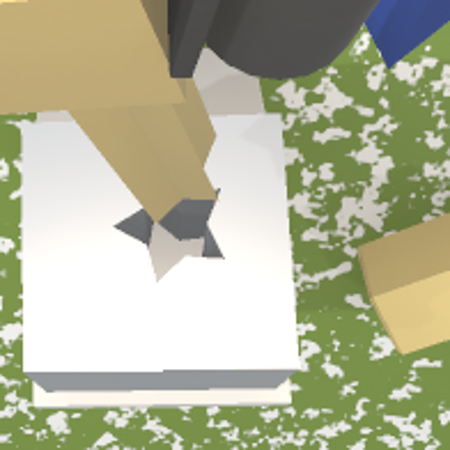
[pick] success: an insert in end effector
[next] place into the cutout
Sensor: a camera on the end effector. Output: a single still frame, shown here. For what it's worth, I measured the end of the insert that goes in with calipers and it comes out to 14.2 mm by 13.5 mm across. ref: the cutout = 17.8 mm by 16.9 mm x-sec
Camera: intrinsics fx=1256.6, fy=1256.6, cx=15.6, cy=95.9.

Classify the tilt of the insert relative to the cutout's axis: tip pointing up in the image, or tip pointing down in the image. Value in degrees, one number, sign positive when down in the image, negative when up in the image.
0
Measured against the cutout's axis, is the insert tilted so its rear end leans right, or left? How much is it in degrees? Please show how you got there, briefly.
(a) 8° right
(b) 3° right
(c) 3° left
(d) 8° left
Tip at (172, 170)
50 mm back along its center line: (100, 50)
If it were straight, that would be at (175, 42)
The difference has a component of 75.7 px left
At about 10.6 px/mm, that's 75.7 / 10.6 = 7.1 mm
Its rear end leans asin(7.1 / 50) = 8° that way, so its tip points right
=> d
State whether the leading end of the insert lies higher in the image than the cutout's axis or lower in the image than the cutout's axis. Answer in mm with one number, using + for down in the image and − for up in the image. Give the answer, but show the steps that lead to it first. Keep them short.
Tip at (172, 170), cutout at (173, 224)
Gap along the axis ≈ 29.4 mm
Pushed straight in, it lands at (170, 216)
Its miss has a component of 8.7 px up in the image
Scale that way ≈ 6.39 px/mm
Offset = 8.7 / 6.39 = 1.4 mm
=> -1.4
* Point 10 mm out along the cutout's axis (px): (173, 211)
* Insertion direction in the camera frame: [0.11, 0.30, 0.95]
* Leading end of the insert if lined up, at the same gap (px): (175, 180)
